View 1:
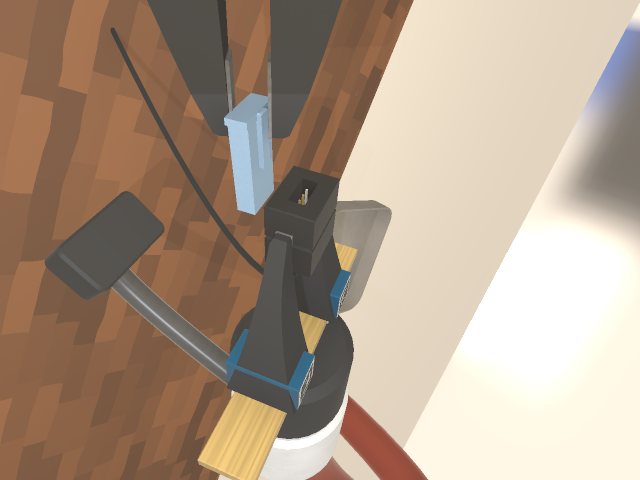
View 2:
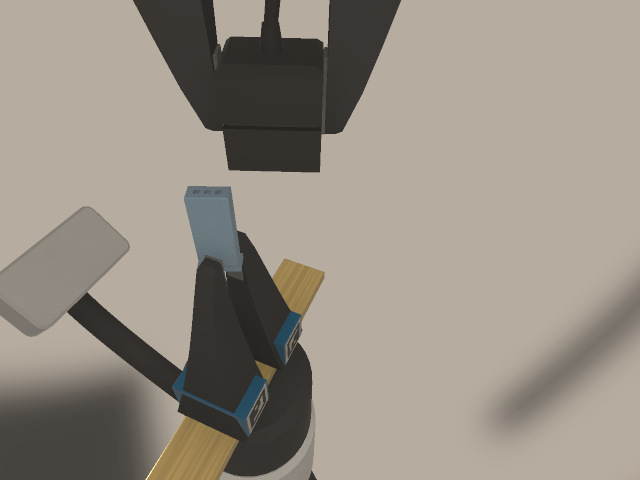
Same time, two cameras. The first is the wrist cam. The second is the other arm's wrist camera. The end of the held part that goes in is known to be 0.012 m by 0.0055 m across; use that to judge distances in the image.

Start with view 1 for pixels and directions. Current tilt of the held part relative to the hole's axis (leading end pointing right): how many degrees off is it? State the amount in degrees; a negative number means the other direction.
1.8

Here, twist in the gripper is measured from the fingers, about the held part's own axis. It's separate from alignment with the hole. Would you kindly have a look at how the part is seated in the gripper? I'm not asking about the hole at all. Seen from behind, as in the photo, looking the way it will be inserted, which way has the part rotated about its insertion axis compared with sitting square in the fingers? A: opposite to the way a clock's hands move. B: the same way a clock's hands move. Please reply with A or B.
B

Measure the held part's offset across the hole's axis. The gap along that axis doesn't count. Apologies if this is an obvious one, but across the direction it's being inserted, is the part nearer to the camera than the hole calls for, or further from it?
nearer

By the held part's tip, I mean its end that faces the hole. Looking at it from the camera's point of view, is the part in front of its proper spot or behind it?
front

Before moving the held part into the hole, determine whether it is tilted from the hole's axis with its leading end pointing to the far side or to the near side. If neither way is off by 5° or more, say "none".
none

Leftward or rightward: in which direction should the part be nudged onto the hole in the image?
Rightward

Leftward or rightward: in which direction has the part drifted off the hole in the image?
Leftward
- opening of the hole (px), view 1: [303, 191]
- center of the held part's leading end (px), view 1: [256, 200]
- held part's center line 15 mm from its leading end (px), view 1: [252, 157]
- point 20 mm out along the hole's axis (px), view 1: [306, 139]
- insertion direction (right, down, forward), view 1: [-0.06, 0.70, 0.71]
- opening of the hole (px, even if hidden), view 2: [276, 152]
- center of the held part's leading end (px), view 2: [207, 191]
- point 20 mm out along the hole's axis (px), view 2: [279, 206]
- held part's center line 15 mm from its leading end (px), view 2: [214, 231]
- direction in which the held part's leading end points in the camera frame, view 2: [0.02, -0.72, -0.70]
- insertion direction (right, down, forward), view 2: [0.02, -0.69, -0.72]
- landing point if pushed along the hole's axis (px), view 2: [202, 167]
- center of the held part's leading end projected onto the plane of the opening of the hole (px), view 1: [257, 221]

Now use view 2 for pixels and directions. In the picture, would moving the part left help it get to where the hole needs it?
No

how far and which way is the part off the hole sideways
20 mm left

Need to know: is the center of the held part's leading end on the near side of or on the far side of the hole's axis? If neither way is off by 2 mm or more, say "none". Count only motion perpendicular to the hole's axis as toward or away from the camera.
near side

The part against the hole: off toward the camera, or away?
toward the camera
